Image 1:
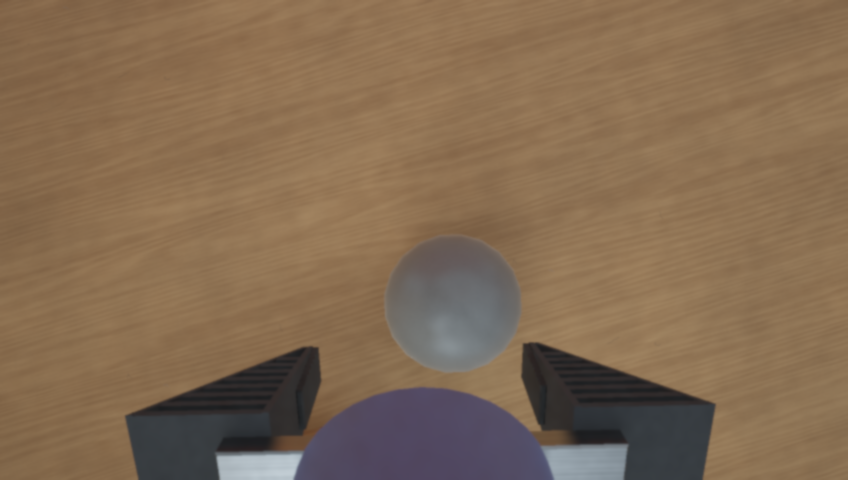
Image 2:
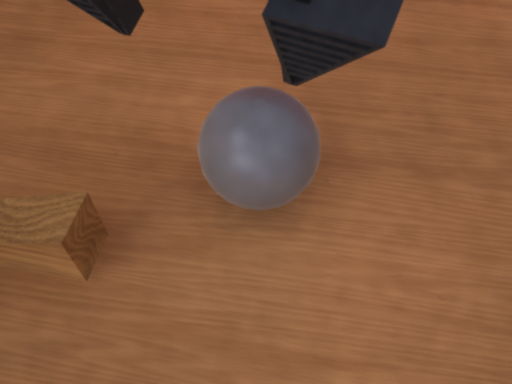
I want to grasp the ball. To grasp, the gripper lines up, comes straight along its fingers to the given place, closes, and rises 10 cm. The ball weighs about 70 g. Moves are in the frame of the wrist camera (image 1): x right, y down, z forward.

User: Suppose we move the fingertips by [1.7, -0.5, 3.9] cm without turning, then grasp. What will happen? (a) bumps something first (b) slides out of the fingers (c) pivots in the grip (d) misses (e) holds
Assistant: b

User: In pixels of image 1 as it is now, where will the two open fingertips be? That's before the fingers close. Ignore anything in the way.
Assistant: [383, 328] and [545, 325]
